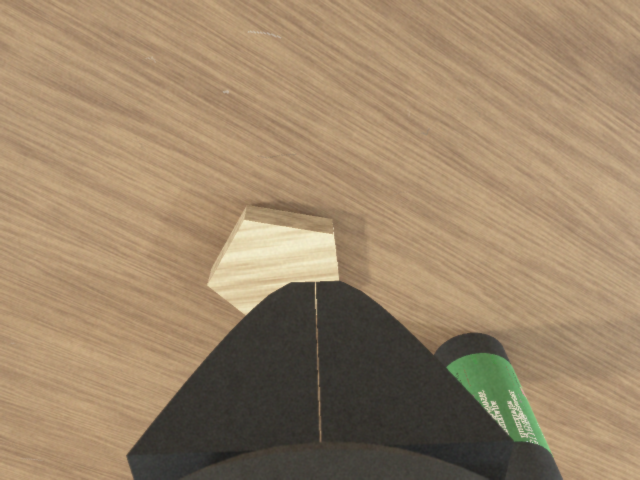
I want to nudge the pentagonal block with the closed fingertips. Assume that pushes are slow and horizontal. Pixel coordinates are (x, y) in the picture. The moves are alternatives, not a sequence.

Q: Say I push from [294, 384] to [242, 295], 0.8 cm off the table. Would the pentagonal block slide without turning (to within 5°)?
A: No

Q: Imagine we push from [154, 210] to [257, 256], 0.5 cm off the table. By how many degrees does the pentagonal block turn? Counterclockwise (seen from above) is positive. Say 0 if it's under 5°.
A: 0

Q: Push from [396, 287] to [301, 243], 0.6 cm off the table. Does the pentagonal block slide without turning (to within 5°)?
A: No

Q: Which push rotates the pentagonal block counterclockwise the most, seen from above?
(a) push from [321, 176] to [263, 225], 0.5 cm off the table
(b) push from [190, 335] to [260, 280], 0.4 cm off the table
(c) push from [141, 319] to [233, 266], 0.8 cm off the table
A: (a)

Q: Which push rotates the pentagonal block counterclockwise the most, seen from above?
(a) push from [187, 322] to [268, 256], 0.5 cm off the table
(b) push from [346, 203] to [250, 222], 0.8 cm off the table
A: (b)

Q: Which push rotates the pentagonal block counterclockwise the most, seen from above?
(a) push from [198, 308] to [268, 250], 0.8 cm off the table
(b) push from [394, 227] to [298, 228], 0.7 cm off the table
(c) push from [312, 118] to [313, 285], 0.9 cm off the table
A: (b)
